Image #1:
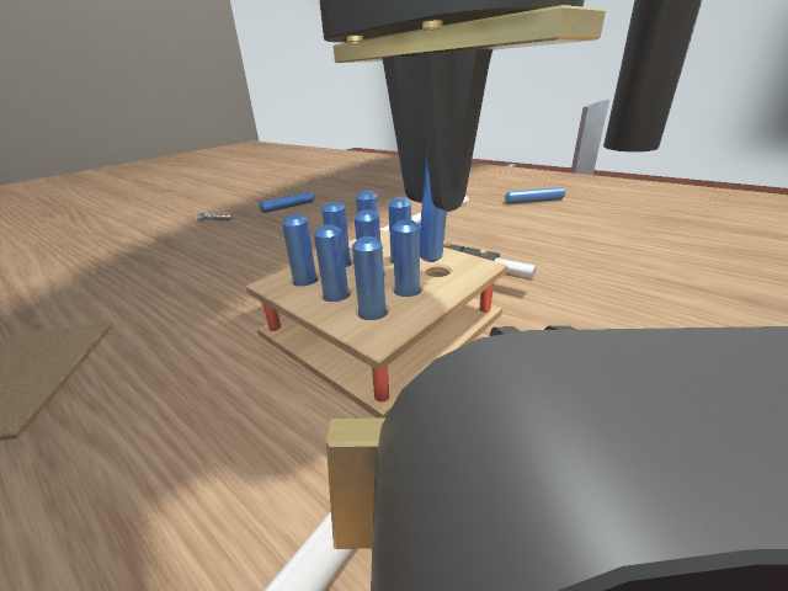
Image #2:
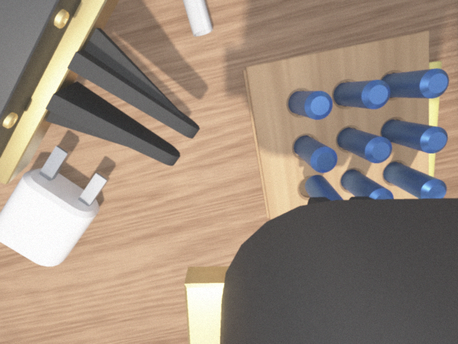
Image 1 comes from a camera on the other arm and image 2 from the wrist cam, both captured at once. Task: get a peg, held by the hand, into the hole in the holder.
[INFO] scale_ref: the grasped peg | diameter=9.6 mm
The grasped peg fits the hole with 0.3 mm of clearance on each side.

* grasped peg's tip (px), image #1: [430, 259]
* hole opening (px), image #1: [437, 270]
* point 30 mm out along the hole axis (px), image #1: [438, 197]
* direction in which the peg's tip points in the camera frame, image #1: [-0.03, 0.91, 0.42]
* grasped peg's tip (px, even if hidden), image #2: [314, 183]
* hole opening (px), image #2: [310, 188]
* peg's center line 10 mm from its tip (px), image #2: [322, 193]
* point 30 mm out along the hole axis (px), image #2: [334, 215]
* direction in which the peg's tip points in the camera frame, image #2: [-0.03, -0.38, 0.93]
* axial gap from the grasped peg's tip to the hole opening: 0.0063 m
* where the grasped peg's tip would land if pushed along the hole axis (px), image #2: [310, 179]
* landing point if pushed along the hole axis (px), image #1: [430, 273]
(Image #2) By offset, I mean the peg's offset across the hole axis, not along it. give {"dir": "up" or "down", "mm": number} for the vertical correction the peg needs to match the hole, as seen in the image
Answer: {"dir": "down", "mm": 4.3}
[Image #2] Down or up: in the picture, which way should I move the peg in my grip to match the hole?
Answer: down
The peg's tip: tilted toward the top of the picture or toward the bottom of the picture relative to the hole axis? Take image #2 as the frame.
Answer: up
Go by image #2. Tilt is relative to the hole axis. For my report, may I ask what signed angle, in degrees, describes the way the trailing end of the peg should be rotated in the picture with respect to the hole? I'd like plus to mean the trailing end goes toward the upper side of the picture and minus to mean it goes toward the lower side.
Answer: +7°
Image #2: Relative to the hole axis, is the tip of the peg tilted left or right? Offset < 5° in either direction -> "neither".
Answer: neither
